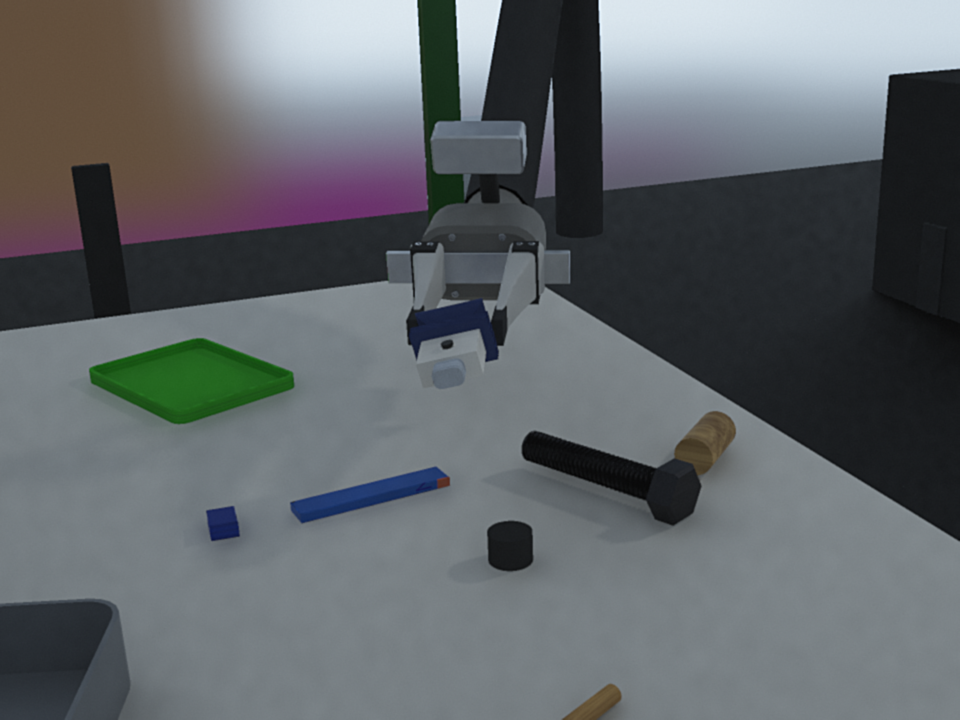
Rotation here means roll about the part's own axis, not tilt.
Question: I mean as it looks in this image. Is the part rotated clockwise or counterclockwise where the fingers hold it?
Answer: counterclockwise
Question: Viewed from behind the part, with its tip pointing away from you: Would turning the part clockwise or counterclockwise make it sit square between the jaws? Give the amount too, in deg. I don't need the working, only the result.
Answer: counterclockwise, 12.4°
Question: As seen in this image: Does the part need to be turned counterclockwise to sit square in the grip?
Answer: no
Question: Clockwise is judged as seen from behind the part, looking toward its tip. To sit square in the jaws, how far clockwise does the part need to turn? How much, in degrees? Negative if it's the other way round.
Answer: -12.4
